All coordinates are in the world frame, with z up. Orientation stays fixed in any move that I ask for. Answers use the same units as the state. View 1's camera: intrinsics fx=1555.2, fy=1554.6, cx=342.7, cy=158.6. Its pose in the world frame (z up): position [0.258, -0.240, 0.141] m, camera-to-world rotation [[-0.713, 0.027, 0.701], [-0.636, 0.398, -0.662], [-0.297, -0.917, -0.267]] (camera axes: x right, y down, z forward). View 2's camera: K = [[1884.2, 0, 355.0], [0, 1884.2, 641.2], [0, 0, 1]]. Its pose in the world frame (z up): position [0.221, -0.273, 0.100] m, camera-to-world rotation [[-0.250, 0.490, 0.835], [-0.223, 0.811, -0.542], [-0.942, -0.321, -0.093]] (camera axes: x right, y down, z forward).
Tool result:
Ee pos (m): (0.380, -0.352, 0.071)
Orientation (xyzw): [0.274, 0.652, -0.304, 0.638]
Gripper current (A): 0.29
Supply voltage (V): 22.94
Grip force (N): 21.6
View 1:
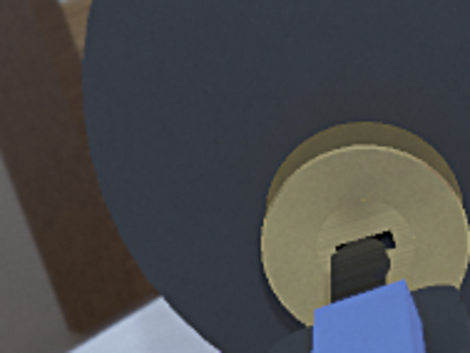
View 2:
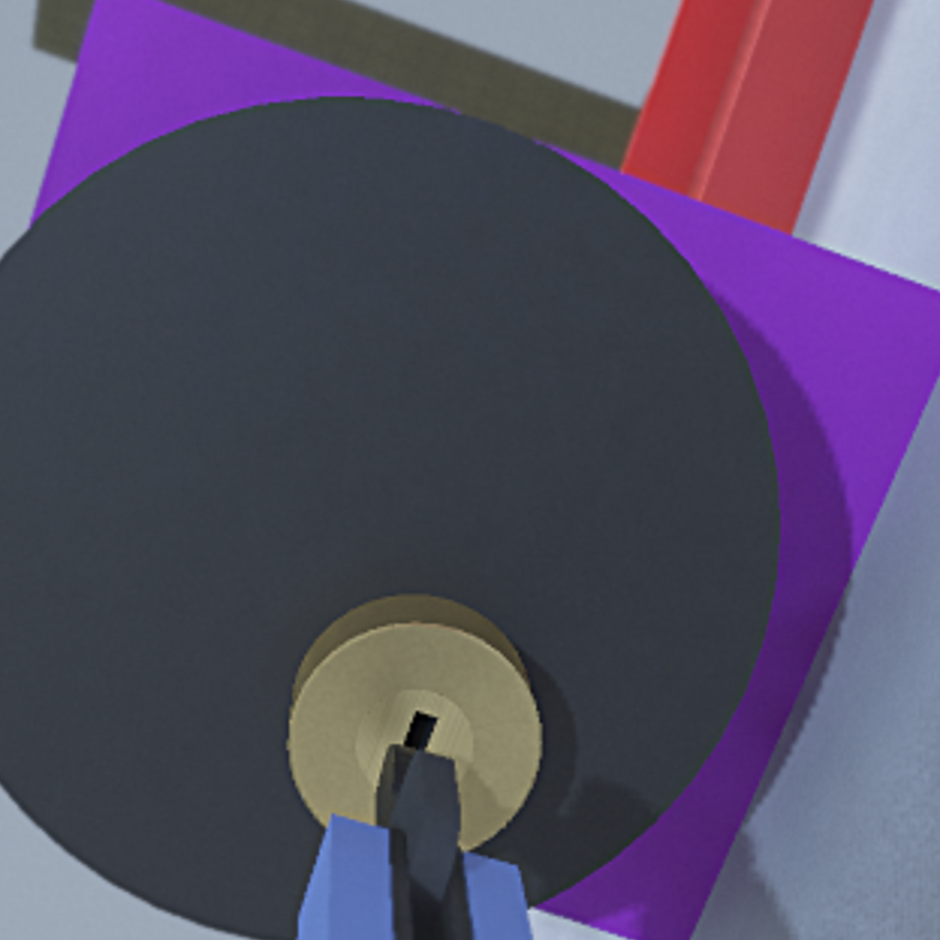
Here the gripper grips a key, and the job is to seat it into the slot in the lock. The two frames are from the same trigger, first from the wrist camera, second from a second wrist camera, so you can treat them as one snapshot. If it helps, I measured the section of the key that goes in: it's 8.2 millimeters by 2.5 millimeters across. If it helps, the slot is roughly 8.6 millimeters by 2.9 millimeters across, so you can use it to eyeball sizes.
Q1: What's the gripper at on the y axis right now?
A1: -0.352
